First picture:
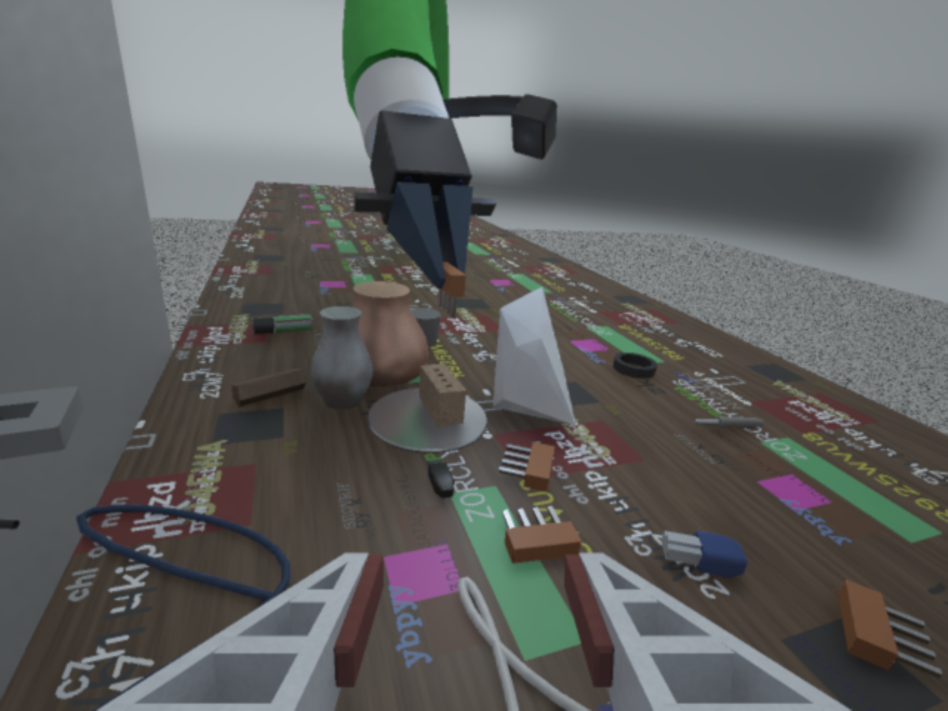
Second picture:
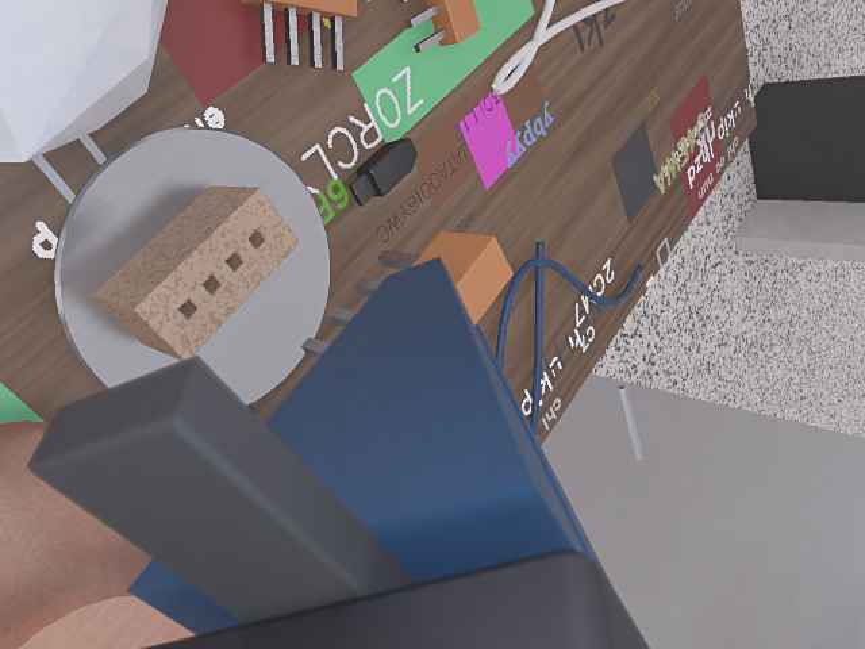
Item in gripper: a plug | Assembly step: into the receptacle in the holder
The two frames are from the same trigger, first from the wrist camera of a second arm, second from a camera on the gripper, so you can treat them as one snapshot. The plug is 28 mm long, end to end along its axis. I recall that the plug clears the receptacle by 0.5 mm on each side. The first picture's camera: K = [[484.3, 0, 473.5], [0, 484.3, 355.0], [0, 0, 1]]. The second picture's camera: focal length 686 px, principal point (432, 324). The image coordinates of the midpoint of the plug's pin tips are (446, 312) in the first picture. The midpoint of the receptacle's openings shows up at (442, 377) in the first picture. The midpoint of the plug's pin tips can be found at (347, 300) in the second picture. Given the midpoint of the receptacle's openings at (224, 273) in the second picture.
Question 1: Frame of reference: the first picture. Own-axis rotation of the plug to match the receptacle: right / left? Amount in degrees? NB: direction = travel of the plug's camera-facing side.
0°
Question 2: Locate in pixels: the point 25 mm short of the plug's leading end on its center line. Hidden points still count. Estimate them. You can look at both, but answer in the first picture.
(448, 273)
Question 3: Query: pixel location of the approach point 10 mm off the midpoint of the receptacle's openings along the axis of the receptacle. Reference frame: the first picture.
(443, 363)
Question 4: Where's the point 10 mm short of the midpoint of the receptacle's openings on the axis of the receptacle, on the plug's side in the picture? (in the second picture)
(246, 278)
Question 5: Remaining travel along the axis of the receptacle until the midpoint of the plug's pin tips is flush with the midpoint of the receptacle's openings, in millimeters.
46 mm
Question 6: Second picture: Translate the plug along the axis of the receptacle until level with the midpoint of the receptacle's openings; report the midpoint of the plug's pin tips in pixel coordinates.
(225, 274)
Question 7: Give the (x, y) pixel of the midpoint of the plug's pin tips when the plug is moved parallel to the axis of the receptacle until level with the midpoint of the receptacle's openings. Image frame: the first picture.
(441, 377)
